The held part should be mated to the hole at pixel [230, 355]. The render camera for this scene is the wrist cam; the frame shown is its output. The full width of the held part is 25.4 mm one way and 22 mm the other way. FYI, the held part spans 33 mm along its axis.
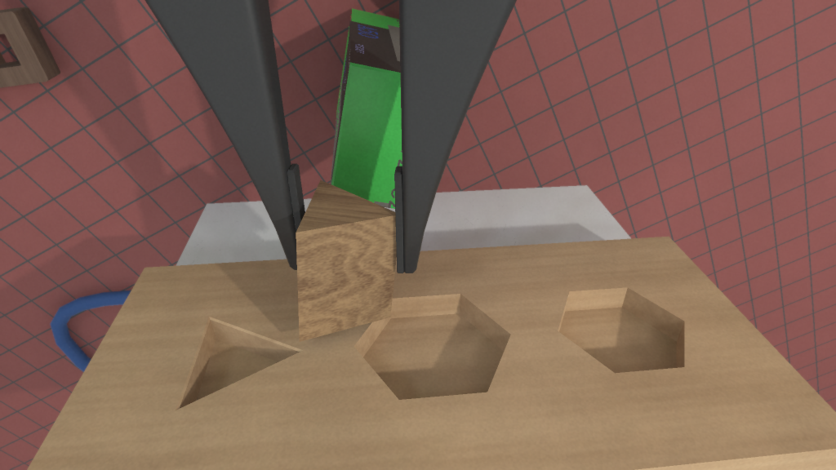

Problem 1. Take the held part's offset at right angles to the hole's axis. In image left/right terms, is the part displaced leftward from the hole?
No
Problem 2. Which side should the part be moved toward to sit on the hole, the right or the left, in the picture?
left
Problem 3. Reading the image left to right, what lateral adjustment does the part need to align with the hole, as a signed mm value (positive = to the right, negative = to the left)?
-29 mm
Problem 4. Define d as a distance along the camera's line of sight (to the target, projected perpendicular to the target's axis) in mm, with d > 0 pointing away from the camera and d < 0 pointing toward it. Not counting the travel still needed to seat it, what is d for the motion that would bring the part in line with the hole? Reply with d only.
-4
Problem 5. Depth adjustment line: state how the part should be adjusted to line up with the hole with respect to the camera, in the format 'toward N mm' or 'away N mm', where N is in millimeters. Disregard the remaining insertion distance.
toward 4 mm
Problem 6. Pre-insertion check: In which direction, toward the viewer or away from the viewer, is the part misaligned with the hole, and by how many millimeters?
Away from the viewer, 4 mm
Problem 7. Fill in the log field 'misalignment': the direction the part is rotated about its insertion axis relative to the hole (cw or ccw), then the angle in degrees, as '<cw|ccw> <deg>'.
cw 9
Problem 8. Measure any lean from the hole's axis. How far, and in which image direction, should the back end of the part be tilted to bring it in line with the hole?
6° to the left
